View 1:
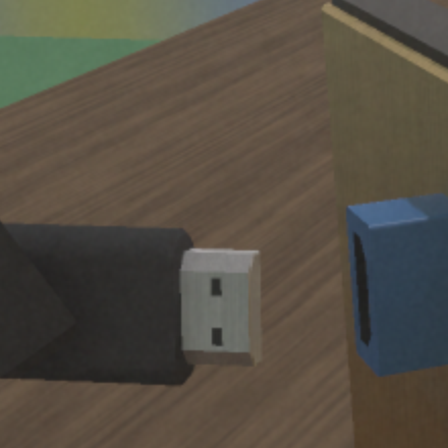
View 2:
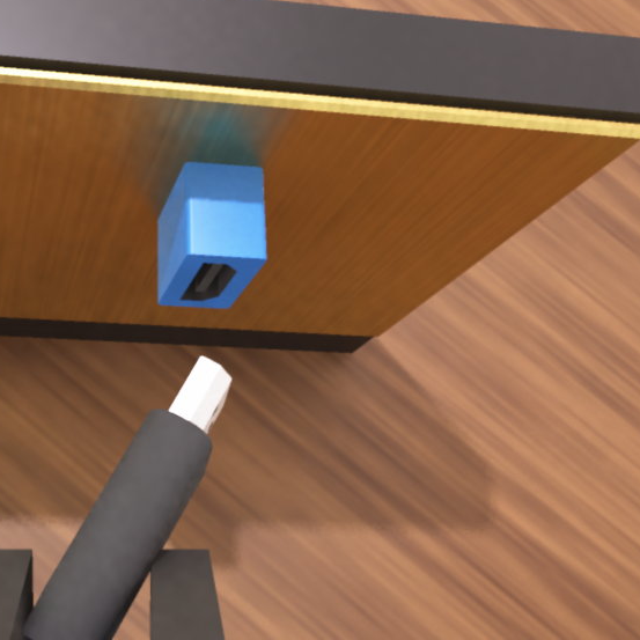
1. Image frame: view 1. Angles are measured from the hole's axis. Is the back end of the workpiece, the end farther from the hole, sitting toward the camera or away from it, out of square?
Away from it
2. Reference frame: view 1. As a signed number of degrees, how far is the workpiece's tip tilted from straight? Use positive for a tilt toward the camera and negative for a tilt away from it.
+29°
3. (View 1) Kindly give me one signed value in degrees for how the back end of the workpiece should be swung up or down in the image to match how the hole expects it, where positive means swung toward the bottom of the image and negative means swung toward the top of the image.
+11°
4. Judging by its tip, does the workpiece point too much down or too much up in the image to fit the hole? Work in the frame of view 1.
down
